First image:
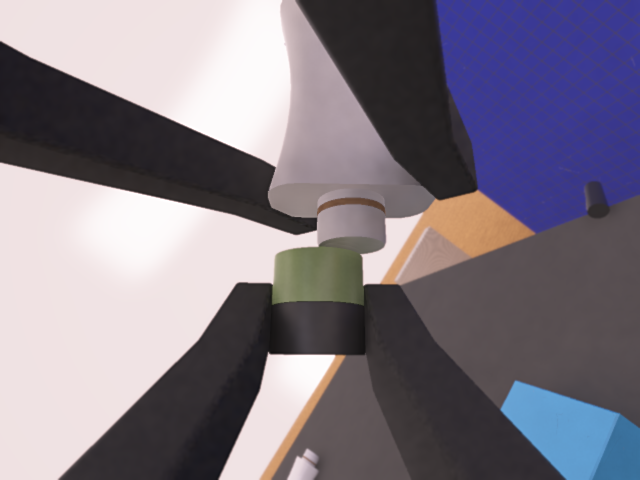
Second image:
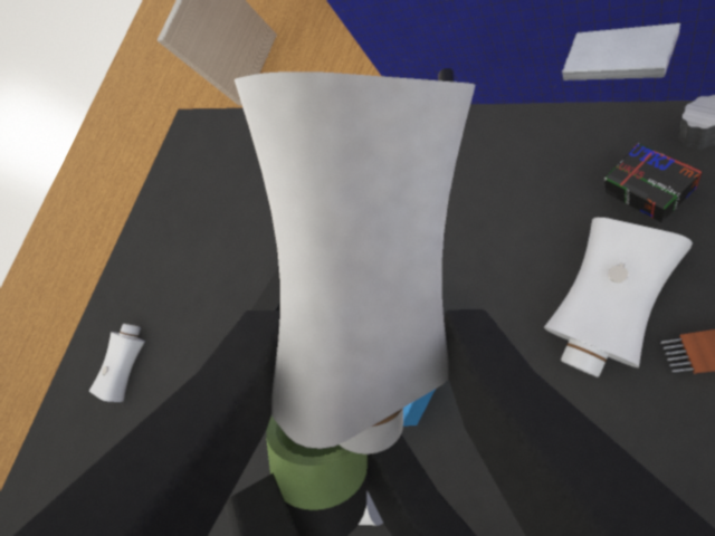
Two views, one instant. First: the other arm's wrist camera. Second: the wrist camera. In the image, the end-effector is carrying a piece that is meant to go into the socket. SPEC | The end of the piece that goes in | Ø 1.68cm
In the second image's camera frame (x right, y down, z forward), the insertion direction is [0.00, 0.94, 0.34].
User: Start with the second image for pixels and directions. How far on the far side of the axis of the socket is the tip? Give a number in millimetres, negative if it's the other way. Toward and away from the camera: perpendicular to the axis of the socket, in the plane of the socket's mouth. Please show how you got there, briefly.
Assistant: The second image: tip at [365, 425], socket at [317, 424]
The first image: tip at [351, 246], socket at [318, 258]
Let g be the gap along the axis, d the offset away from the second image's camera, and s the offset to the right in the second image
s ≈ 11.2 mm
In the second image it looks -1.4 mm out along the axis: 0.74 g + 0.67 d - 0.05 s = -1.4
In the first image it looks 3.1 mm out along the axis: 0.97 g - 0.21 d + 0.14 s = 3.1
Solving: g = 1.1 mm, d = -2.4 mm
=> -2.4
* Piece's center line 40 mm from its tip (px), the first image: [349, 108]
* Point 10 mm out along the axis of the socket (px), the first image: [319, 223]
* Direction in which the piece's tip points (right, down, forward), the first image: [-0.01, 0.95, -0.31]
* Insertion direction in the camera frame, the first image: [-0.01, 0.95, -0.31]
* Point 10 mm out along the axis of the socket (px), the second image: [315, 389]
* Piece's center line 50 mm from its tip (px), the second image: [365, 210]
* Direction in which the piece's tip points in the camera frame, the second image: [0.00, 0.94, 0.34]
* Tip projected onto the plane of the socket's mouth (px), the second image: [365, 429]
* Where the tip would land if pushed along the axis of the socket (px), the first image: [351, 250]
